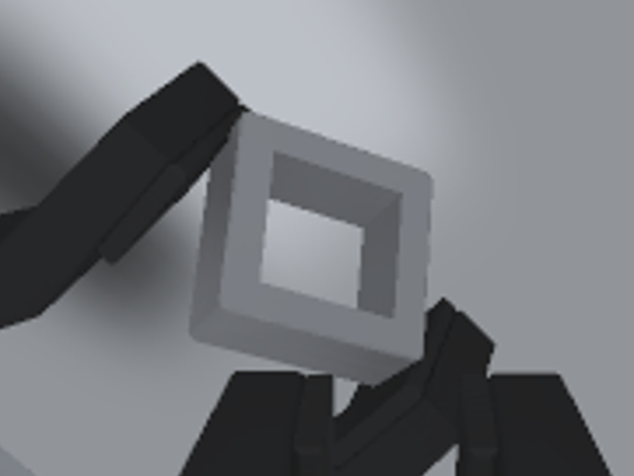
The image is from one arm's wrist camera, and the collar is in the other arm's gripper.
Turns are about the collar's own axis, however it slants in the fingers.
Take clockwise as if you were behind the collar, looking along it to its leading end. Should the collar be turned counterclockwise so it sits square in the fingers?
Yes

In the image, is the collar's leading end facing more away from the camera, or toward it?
Toward
